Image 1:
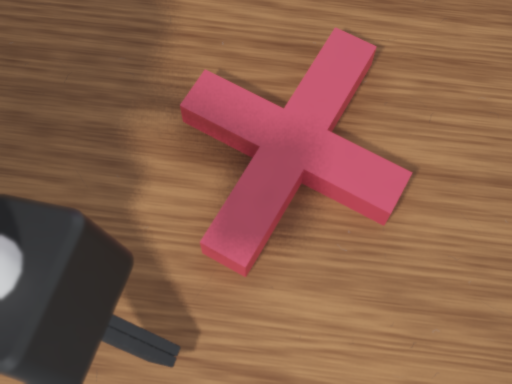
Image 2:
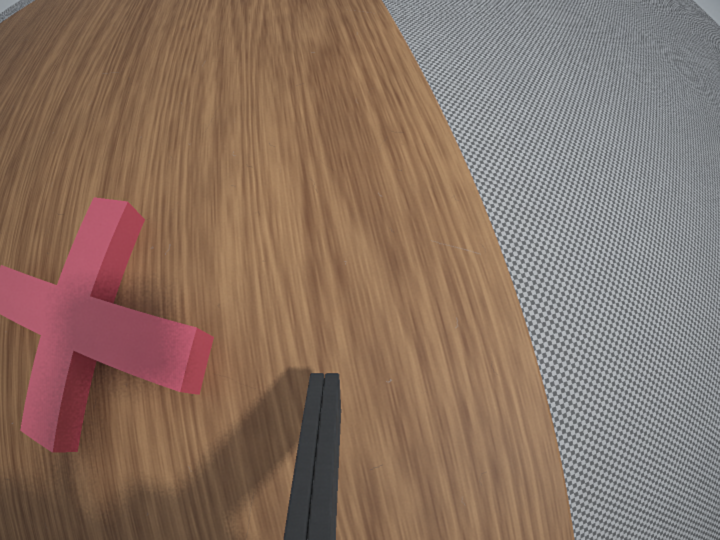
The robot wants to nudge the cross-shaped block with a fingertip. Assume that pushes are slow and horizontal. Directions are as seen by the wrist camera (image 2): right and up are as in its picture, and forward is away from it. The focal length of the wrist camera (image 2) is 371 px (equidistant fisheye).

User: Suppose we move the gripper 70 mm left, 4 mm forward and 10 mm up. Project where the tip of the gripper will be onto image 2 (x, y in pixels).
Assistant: (131, 344)

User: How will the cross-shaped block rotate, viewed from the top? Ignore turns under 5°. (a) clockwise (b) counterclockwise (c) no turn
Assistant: c
